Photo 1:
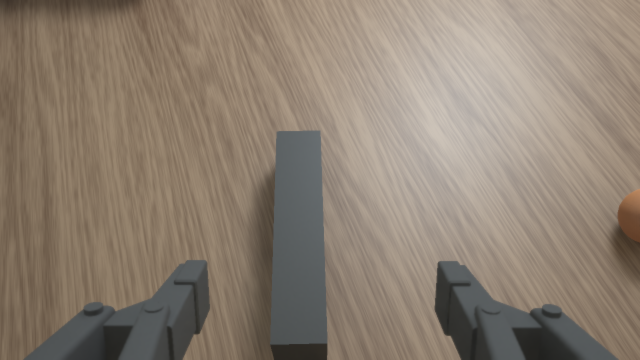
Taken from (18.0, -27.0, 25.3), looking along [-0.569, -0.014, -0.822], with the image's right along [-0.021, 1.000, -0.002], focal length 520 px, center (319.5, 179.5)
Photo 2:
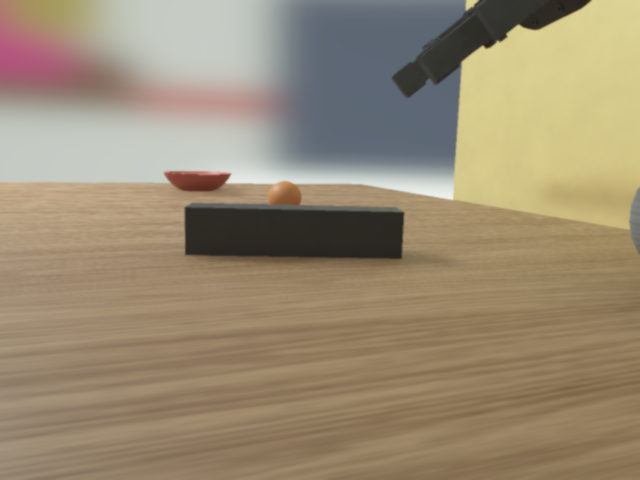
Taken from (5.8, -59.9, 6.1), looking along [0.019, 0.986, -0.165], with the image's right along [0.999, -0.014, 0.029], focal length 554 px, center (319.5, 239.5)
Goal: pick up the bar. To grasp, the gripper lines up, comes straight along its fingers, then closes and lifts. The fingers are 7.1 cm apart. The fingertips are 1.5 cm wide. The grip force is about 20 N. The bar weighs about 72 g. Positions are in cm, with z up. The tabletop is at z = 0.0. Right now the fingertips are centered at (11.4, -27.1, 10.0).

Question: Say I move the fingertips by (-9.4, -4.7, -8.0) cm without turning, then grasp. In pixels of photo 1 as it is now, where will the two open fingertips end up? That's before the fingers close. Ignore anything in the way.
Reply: (172, 180) and (303, 181)

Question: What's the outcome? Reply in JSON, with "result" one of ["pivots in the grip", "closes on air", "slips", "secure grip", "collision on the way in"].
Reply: {"result": "collision on the way in"}

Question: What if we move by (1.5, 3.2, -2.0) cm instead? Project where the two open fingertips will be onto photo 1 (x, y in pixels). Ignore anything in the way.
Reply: (310, 355) and (527, 356)

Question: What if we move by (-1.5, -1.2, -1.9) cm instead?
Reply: (190, 267) and (387, 268)
